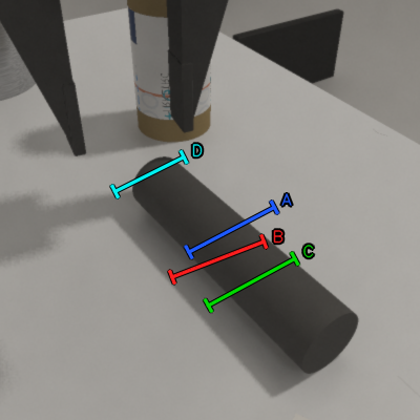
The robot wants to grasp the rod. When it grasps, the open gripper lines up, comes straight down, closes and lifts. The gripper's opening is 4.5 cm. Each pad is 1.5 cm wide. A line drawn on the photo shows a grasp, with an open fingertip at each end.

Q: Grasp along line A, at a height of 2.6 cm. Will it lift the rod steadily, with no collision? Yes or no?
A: No
